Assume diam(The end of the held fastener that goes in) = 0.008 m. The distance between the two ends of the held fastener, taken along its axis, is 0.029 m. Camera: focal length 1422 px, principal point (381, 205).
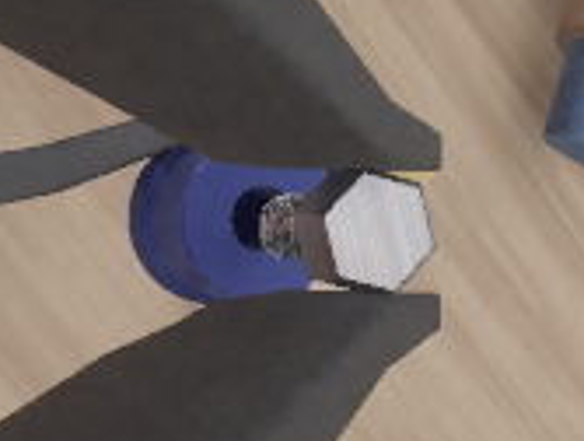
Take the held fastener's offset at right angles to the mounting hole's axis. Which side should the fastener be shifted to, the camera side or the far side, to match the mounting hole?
The camera side, 1.4 mm.
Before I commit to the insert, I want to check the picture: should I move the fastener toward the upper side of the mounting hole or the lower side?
Move it toward the upper side in the picture.
